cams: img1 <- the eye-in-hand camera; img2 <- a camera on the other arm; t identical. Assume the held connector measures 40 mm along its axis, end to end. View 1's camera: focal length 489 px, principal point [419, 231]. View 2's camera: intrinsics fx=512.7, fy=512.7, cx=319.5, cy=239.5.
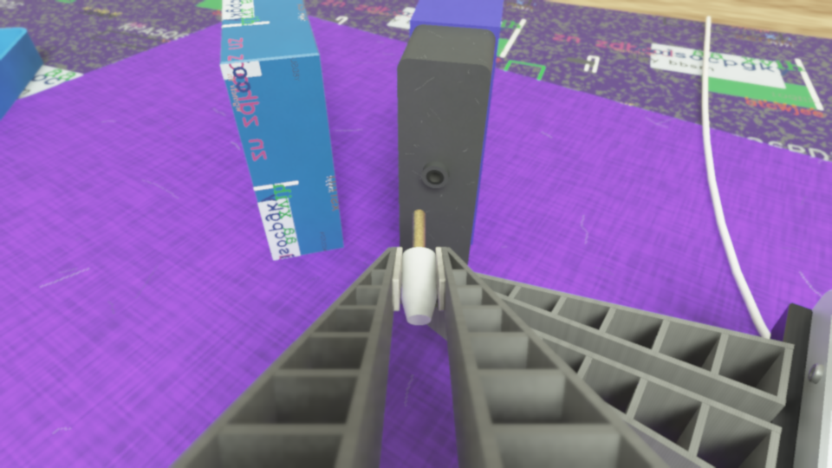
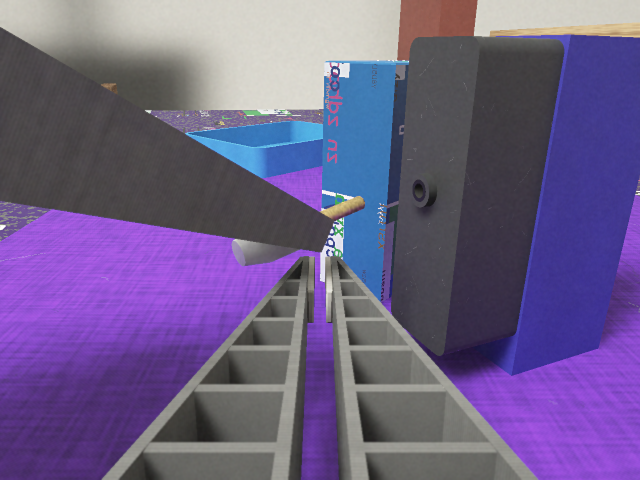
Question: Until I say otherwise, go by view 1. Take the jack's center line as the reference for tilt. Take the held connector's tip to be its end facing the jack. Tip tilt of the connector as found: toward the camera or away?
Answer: As found, the tip is tilted 10° toward the camera.
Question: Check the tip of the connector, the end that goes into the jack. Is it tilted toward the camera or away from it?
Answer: Toward the camera
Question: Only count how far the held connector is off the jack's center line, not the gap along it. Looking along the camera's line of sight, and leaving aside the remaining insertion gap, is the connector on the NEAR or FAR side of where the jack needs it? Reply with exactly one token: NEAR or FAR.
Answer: FAR
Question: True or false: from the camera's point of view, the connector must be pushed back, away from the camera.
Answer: False
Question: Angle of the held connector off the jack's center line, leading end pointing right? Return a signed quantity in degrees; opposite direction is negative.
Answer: -11
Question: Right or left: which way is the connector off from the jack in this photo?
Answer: It's off to the left.
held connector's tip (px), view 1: [419, 212]
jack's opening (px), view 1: [435, 177]
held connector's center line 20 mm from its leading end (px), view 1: [419, 262]
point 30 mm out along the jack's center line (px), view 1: [421, 233]
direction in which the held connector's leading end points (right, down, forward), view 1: [0.00, -0.81, 0.59]
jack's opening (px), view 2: [418, 190]
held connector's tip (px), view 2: [362, 201]
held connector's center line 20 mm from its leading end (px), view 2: [304, 226]
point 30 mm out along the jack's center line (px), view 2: [326, 201]
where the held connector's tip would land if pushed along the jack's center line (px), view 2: [412, 196]
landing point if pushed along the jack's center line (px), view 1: [426, 181]
